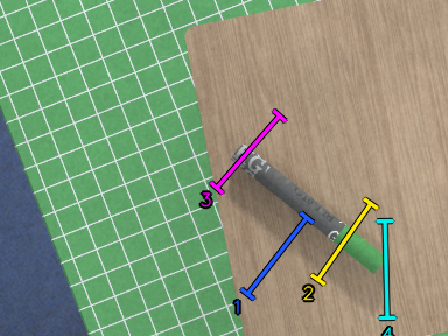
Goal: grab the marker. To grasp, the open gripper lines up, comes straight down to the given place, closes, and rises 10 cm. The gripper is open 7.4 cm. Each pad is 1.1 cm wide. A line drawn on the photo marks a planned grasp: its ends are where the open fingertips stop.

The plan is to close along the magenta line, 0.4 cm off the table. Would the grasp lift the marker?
Yes
